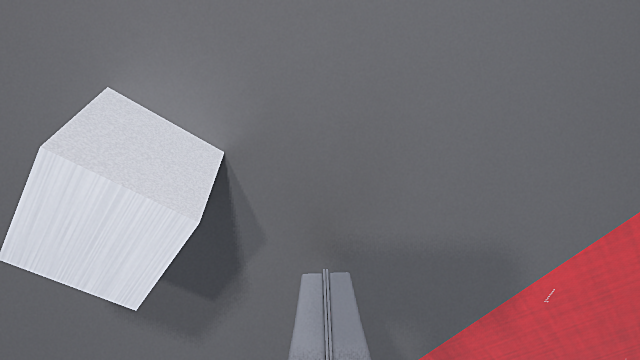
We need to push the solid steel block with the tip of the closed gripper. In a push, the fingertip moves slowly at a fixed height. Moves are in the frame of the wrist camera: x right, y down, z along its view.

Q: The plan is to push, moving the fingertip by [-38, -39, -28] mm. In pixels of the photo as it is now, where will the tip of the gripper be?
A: [179, 162]

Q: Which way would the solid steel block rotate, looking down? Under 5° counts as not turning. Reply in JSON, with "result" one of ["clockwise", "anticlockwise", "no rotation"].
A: {"result": "anticlockwise"}
